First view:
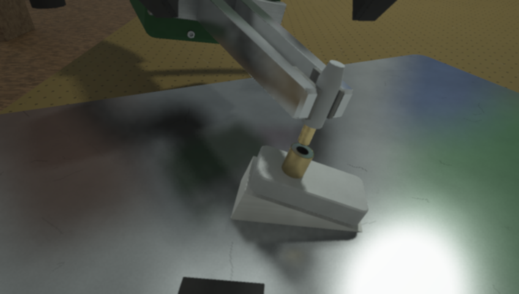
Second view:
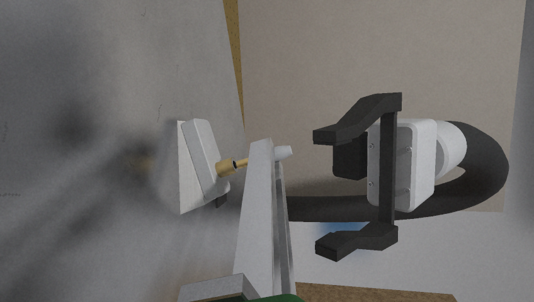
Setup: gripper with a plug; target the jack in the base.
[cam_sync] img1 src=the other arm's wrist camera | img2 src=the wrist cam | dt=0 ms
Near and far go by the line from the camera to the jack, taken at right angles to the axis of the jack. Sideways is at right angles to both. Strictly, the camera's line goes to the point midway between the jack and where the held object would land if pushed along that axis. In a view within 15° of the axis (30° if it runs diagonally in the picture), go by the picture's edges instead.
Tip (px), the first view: [303, 142]
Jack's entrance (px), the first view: [302, 150]
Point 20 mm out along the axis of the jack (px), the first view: [321, 113]
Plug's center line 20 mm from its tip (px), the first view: [319, 104]
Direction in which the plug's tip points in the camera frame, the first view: [-0.27, 0.77, 0.58]
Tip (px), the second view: [236, 165]
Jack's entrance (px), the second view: [234, 164]
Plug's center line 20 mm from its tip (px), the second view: [264, 157]
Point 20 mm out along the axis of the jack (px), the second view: [261, 155]
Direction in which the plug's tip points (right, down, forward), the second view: [-0.94, 0.27, 0.20]
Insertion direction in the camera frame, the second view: [-0.93, 0.31, 0.20]
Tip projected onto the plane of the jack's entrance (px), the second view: [233, 166]
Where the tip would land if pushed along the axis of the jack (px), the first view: [301, 146]
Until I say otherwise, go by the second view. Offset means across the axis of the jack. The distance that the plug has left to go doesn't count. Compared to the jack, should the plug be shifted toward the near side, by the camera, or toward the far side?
Toward the far side, 2.7 mm.
